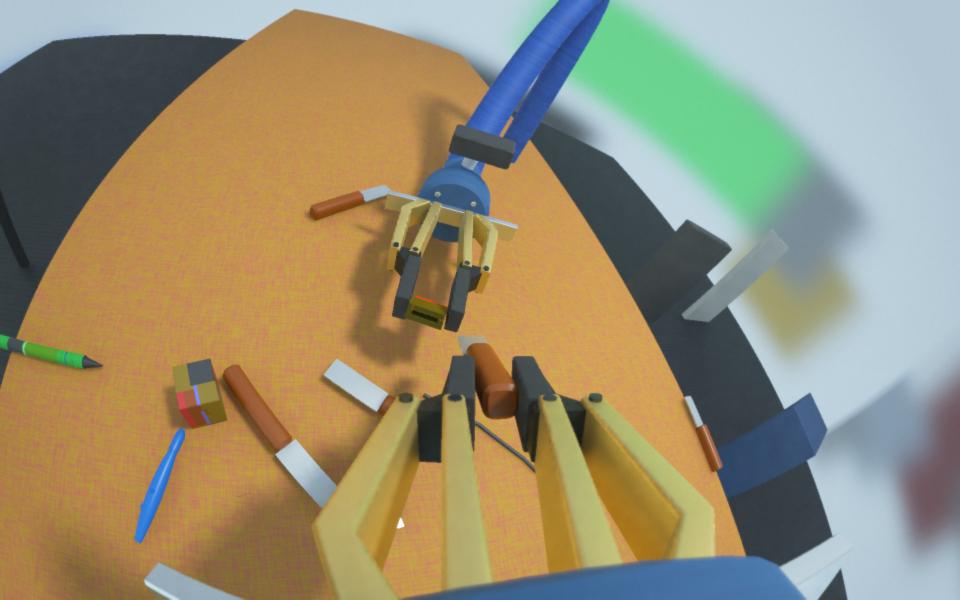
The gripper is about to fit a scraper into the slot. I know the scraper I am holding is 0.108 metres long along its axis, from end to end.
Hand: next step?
Tilt the scraper's back end 6° to the left, pivoting on its leading end. Twist it 18° clockwise, as seen from its back end. Move the scraper 29 mm to the left and 13 mm toward the top of the picture. Then guide it straight in.
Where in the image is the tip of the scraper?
(470, 336)
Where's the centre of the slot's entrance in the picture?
(424, 316)
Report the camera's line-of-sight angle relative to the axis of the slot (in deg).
14
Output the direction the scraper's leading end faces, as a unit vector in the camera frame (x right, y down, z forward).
[-0.13, -0.14, 0.98]
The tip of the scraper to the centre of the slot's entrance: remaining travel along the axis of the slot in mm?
Hard to tell when looking along the axis: about 0 to 11 mm. A look from the side would settle it.
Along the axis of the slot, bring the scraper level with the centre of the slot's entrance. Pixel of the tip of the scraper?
(470, 335)
